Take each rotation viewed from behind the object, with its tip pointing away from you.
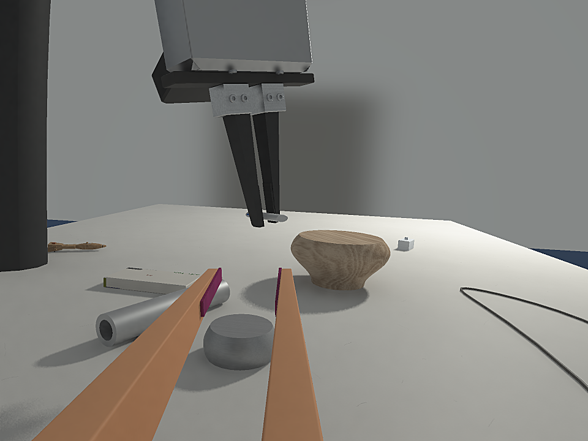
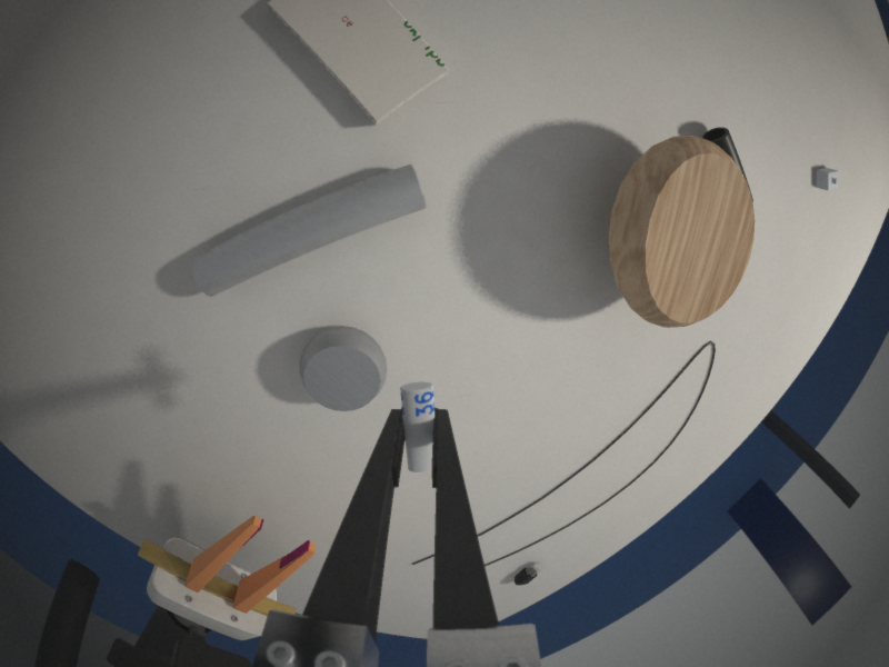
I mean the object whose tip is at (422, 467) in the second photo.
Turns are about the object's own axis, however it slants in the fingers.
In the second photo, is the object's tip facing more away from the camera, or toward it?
Away

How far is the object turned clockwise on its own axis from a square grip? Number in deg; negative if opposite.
-10

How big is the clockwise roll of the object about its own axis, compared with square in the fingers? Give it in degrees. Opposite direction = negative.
-10

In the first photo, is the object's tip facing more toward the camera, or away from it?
Toward
